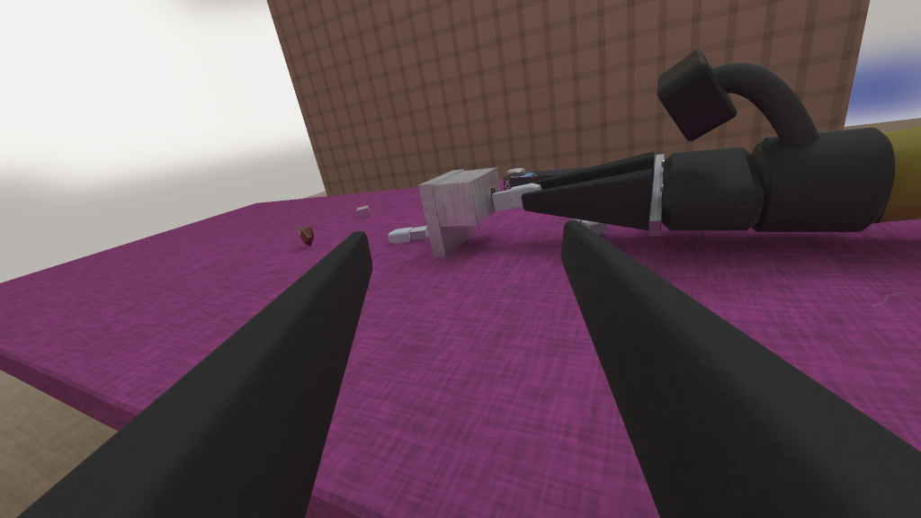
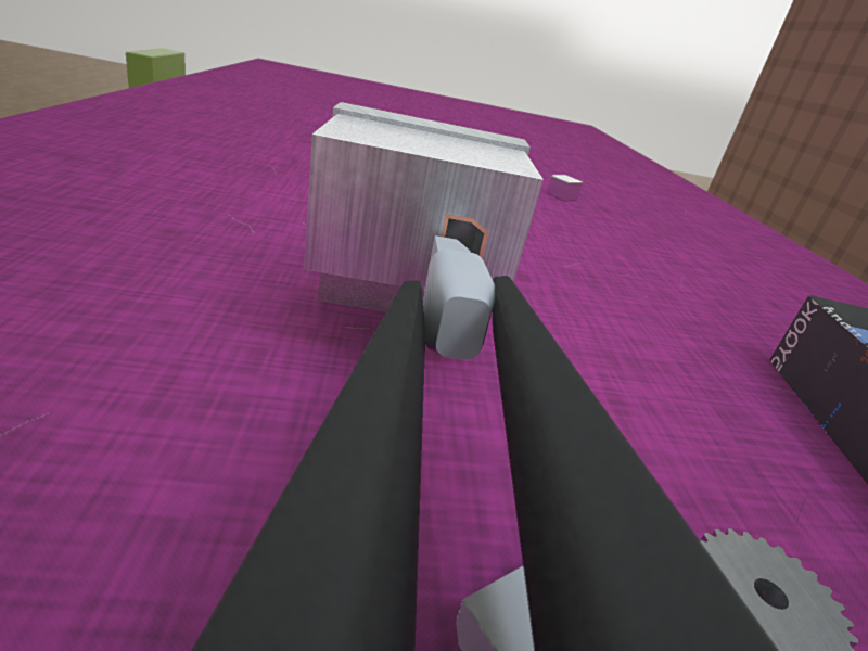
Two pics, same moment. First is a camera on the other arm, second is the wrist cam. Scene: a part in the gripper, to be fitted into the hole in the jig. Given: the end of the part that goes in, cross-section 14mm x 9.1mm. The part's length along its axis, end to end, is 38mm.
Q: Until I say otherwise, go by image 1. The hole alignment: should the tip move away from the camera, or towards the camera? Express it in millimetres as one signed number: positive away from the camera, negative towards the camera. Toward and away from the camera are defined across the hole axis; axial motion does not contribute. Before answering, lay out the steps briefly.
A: Image 1: tip at (495, 201), hole at (493, 195)
Image 2: tip at (447, 266), hole at (461, 248)
Let g be the gap along the axis, d the offset away from image 1's camera, and s the offset downward in image 1
s ≈ 4.8 mm
In image 1 it looks 1.2 mm out along the axis: 0.91 g + 0.41 d = 1.2
In image 2 it looks -3.8 mm across the axis (right is positive): 0.86 d - 0.51 s = -3.8
Solving: g = 2.0 mm, d = -1.6 mm
Final answer: 1.6
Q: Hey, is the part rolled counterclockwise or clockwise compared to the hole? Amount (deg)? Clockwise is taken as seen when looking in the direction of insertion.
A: clockwise, 1 degree
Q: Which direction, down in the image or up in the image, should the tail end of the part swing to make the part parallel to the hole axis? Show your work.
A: Tip at (495, 201)
20 mm back along its center line: (518, 197)
If it were straight, that would be at (518, 200)
The difference has a component of 3.1 px up in the image
At about 1.29 px/mm, that's 3.1 / 1.29 = 2.4 mm
Its tail end leans asin(2.4 / 20) = 7° that way, so its tip points down in the image
Final answer: down
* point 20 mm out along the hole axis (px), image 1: (516, 194)
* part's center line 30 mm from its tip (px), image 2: (458, 312)
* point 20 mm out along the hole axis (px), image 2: (464, 283)
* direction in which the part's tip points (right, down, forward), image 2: [-0.06, -0.41, 0.91]
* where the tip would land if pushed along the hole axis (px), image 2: (447, 262)
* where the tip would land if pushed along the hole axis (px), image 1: (493, 201)
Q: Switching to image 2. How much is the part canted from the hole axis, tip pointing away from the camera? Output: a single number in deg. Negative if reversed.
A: 6
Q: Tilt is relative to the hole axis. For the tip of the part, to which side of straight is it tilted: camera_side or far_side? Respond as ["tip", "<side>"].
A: ["tip", "far_side"]
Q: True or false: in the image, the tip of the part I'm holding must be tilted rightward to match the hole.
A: True
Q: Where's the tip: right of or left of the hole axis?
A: left
